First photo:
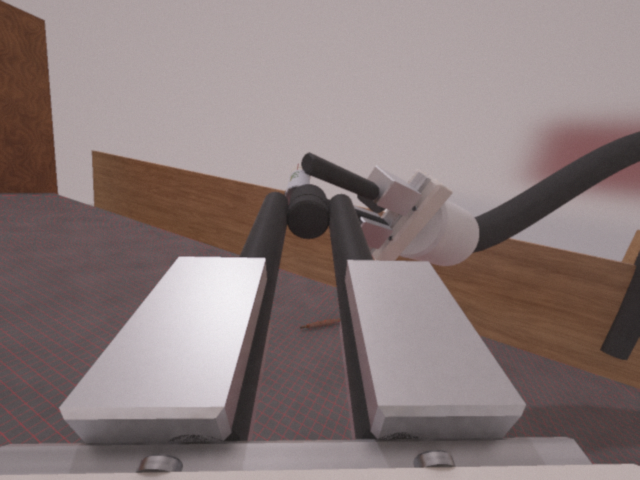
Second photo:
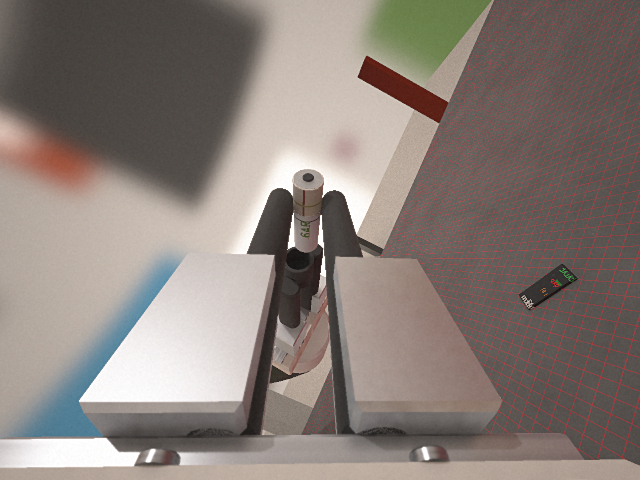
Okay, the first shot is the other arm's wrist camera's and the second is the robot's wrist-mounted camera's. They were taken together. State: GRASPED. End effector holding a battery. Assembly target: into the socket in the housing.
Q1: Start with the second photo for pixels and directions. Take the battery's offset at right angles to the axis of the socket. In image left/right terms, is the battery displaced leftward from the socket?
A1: No

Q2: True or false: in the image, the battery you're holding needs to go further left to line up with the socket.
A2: True

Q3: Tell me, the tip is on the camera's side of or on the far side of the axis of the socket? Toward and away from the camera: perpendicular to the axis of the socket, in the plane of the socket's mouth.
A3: far side

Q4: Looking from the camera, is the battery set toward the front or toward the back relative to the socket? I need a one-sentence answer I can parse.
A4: It is set toward the back.
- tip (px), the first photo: [297, 197]
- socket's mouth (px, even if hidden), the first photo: [308, 201]
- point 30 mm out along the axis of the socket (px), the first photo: [309, 184]
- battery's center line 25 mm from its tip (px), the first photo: [299, 183]
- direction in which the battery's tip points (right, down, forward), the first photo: [0.03, 0.51, -0.86]
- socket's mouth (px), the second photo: [298, 258]
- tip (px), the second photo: [306, 242]
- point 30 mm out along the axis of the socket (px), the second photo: [297, 229]
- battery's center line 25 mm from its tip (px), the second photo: [307, 215]
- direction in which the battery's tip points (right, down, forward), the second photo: [-0.06, 0.58, 0.81]
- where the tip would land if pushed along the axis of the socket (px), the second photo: [305, 252]
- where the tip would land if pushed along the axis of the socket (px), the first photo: [296, 204]
